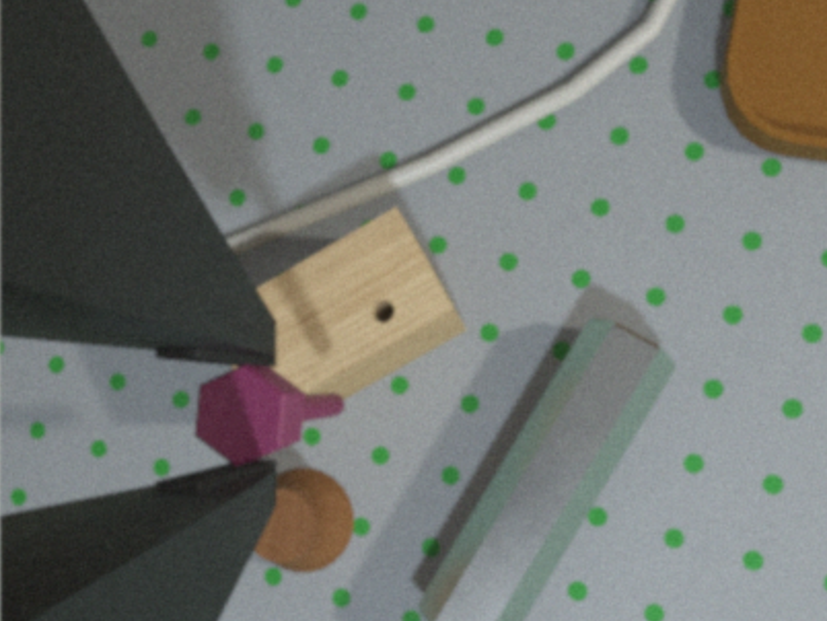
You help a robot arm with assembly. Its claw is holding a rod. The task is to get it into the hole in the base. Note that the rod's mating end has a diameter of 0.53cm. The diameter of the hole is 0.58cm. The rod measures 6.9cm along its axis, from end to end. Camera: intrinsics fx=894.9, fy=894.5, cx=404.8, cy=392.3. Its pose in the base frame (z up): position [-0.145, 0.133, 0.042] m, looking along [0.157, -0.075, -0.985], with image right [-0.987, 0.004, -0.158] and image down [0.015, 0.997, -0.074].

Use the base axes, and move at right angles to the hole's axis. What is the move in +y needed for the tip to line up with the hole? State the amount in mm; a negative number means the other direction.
-25.5

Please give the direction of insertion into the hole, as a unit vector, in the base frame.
[0.00, 0.00, -1.00]

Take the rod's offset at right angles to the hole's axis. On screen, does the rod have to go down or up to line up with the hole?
Up

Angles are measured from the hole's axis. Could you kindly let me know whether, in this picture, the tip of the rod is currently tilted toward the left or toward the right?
The tip is tilted toward the left.

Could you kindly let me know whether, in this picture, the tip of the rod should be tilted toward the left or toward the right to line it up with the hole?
The tip should be tilted toward the right.

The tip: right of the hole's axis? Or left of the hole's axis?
Left

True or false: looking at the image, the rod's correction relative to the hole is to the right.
True

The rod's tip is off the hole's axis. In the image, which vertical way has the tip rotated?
Up

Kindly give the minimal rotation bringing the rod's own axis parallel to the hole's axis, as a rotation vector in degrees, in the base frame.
[5, 2, 0]

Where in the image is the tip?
(333, 404)

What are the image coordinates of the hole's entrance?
(383, 311)

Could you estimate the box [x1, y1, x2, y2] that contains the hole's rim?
[372, 300, 394, 322]

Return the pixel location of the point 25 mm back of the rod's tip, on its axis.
(307, 407)

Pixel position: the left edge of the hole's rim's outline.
(372, 311)

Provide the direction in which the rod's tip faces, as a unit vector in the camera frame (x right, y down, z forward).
[0.13, -0.01, 0.99]

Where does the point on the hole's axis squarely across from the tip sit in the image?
(363, 293)

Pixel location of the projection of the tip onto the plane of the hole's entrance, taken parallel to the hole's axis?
(356, 410)
